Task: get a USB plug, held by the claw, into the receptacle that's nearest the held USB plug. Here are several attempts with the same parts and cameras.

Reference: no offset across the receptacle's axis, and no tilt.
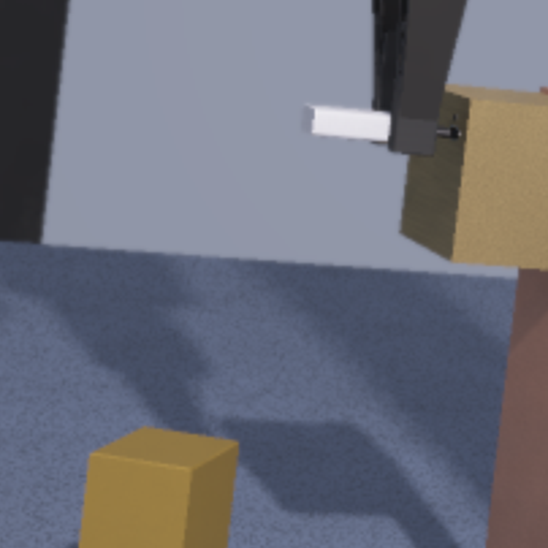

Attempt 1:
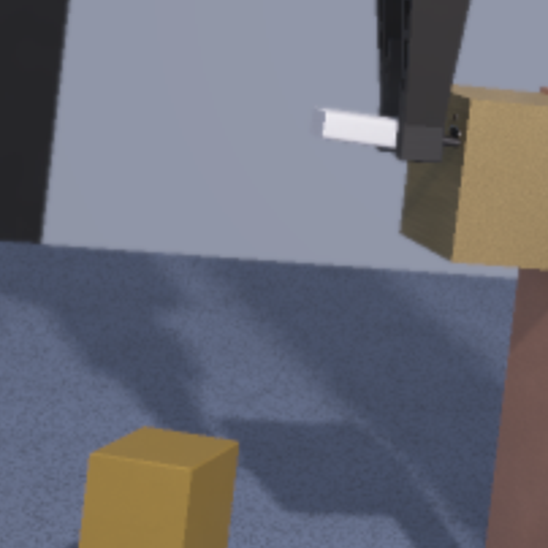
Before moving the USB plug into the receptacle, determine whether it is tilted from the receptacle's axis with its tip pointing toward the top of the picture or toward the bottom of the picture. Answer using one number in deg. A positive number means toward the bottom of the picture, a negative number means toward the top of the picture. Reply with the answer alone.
+3

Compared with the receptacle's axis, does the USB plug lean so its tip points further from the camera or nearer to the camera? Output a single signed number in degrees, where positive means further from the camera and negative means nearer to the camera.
+2

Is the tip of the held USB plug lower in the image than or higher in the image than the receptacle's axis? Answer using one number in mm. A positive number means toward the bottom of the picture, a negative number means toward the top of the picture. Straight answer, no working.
+2
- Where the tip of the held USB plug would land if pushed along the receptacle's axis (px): x=456, y=142
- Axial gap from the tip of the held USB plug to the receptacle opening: 0 mm
